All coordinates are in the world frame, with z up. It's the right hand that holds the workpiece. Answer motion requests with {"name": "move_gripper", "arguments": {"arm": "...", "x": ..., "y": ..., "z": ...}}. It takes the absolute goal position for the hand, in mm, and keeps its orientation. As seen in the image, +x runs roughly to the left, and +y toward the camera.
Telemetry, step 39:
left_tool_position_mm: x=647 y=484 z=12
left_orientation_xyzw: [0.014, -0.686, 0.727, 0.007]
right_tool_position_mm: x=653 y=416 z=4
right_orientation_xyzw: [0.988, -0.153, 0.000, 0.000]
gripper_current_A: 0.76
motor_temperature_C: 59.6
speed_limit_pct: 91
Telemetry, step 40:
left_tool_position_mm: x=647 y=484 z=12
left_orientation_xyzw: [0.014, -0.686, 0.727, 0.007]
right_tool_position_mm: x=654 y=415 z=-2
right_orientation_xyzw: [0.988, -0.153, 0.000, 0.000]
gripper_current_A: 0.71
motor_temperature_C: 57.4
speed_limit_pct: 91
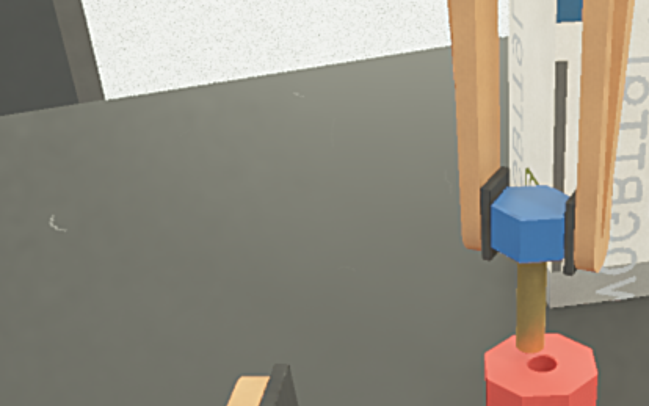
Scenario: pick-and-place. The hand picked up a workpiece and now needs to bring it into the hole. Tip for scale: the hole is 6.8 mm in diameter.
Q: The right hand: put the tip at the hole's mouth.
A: {"name": "move_gripper", "arguments": {"arm": "right", "x": 651, "y": 416, "z": -6}}

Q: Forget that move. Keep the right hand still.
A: {"name": "move_gripper", "arguments": {"arm": "right", "x": 654, "y": 415, "z": -2}}

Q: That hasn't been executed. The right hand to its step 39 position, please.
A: {"name": "move_gripper", "arguments": {"arm": "right", "x": 653, "y": 416, "z": 4}}
